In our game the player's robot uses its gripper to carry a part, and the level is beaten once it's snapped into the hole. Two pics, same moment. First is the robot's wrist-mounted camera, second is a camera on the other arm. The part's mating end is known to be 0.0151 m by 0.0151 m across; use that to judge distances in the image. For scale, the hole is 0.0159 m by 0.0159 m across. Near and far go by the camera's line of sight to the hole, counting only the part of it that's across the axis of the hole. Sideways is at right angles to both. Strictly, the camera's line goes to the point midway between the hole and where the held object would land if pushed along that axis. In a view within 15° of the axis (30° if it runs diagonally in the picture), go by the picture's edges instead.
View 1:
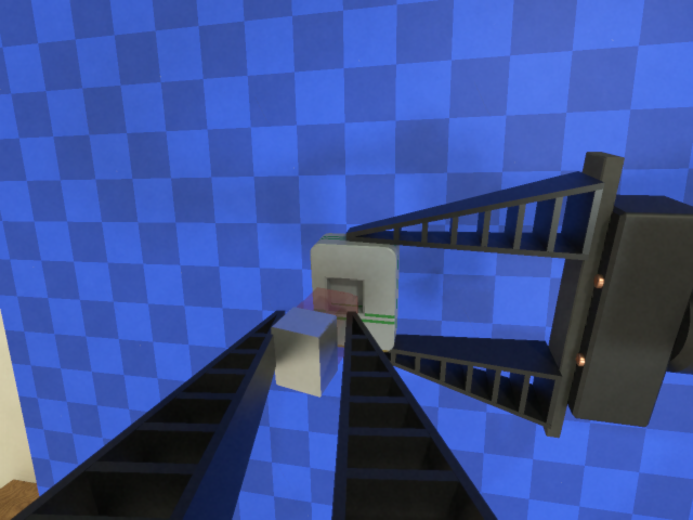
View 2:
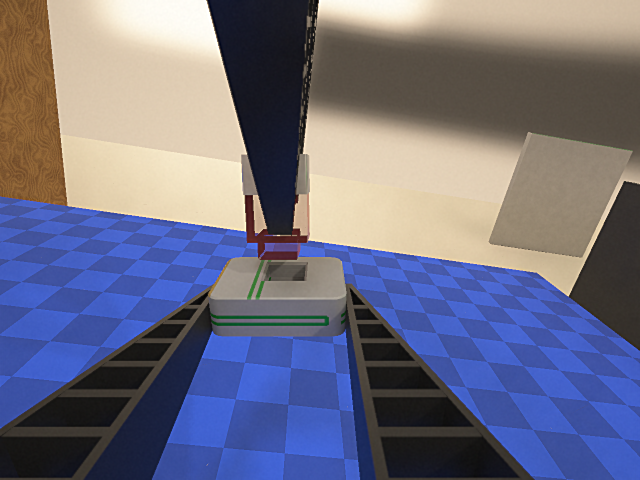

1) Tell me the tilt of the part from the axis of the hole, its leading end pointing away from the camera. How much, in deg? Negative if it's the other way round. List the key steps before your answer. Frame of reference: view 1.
Leading end at (341, 308)
30 mm back along its center line: (308, 347)
If it were straight, that would be at (321, 348)
The difference has a component of 5.5 px further from the camera
At about 2.3 px/mm, that's 5.5 / 2.3 = 2.4 mm
Its back end leans asin(2.4 / 30) = 5° that way, so its leading end points nearer to the camera
Final answer: -5
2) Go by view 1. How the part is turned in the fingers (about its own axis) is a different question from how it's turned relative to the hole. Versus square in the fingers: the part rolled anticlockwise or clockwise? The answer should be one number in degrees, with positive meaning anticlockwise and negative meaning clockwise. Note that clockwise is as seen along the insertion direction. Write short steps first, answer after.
Across its leading end, its midline runs from (326, 305) to (357, 311)
Square in the fingers, that would run from (326, 304) to (357, 311)
So it's rolled about 0°
Final answer: 0
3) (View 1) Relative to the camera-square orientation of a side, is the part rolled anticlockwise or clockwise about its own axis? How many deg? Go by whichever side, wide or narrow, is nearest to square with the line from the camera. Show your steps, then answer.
Across its leading end, its midline runs from (326, 305) to (357, 311)
Square to the camera, that would run from (328, 297) to (354, 319)
So it's rolled about 35° anticlockwise
Final answer: Anticlockwise, 35 degrees
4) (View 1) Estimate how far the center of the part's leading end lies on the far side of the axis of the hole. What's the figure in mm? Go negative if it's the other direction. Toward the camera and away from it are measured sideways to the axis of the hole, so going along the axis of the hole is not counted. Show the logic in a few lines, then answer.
View 1: leading end at (341, 308), hole at (344, 296)
View 2: leading end at (280, 255), hole at (285, 270)
Let g be the gap along the axis, d the offset away from view 1's camera, and s the offset to the right in view 1
s ≈ 1.0 mm
In view 1 it looks 4.7 mm out along the axis: 0.49 g + 0.87 d - 0.01 s = 4.7
In view 2 it looks 6.2 mm out along the axis: 0.9 g + 0.22 d - 0.37 s = 6.2
Solving: g = 6.9 mm, d = 1.5 mm
Final answer: 1.5
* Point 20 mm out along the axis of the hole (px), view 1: (333, 319)
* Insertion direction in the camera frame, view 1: [0.22, -0.36, 0.91]
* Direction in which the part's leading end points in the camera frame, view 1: [0.37, -0.35, 0.86]
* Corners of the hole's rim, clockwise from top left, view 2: (268, 262), (305, 262), (304, 279), (263, 279)
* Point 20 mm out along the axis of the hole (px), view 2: (283, 224)
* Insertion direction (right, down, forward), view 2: [0.00, 0.94, 0.35]
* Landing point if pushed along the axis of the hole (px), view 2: (281, 271)
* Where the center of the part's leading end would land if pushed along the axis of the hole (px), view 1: (345, 300)
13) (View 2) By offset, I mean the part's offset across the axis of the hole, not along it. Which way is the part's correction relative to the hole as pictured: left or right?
Right
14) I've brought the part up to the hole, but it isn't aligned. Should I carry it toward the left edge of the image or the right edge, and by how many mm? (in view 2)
The right edge, 1.8 mm
